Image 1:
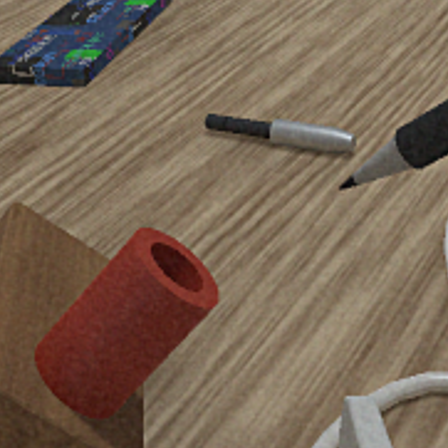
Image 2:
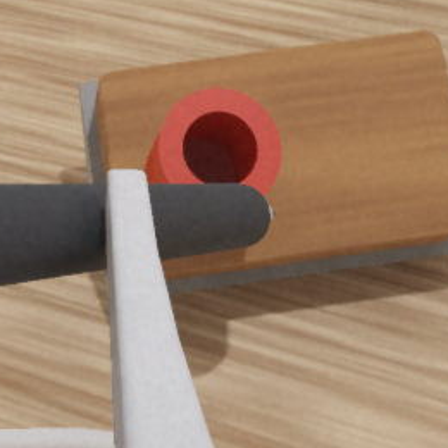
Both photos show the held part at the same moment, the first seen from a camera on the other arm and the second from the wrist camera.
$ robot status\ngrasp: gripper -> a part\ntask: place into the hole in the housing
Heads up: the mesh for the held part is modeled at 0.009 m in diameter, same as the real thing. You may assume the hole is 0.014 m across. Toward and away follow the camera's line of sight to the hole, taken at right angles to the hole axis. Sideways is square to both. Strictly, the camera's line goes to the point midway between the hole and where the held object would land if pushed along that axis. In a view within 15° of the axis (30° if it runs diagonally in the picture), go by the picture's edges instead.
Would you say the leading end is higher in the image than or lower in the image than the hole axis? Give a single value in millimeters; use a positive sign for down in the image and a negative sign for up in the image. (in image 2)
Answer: +15

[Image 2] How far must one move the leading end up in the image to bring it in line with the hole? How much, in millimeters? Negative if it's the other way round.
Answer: +15

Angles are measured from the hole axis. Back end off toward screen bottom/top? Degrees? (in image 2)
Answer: Toward screen bottom, 7°

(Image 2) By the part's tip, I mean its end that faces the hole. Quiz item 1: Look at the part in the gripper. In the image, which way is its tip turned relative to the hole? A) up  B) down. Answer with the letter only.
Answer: A

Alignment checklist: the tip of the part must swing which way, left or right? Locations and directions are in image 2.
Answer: left

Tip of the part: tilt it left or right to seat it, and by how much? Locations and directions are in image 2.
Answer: Left by 24°

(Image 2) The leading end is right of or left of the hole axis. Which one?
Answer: Right

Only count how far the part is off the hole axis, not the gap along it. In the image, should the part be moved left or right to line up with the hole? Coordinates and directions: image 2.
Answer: Left
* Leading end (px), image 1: x=340, y=188
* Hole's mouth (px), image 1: x=177, y=266
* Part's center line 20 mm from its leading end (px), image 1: x=417, y=144
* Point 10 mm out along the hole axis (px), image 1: x=207, y=233
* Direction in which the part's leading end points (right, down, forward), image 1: [-0.60, 0.43, 0.67]
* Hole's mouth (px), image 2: x=220, y=149
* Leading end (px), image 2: x=272, y=213
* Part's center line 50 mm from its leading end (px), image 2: x=169, y=221
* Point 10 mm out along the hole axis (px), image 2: x=227, y=140
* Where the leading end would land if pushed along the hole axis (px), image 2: x=242, y=233
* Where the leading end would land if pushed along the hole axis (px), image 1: x=233, y=300
